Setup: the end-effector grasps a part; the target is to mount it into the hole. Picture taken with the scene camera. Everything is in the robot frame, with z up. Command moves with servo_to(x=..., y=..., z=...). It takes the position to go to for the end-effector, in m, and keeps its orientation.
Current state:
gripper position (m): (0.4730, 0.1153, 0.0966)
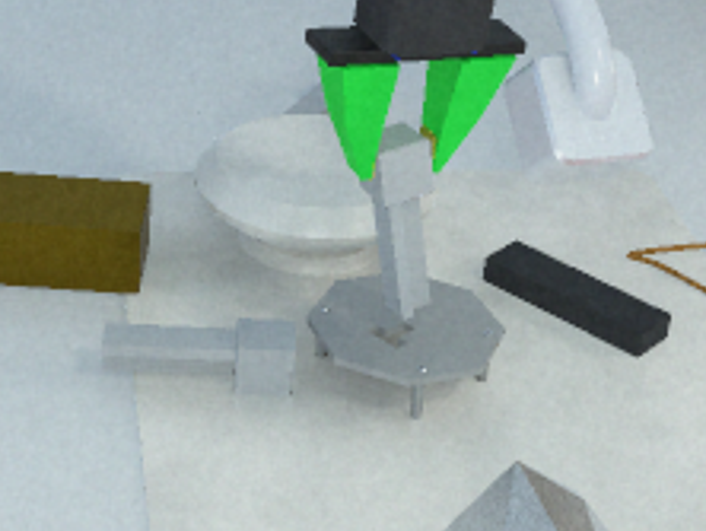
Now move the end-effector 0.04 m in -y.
servo_to(x=0.4730, y=0.0753, z=0.0966)
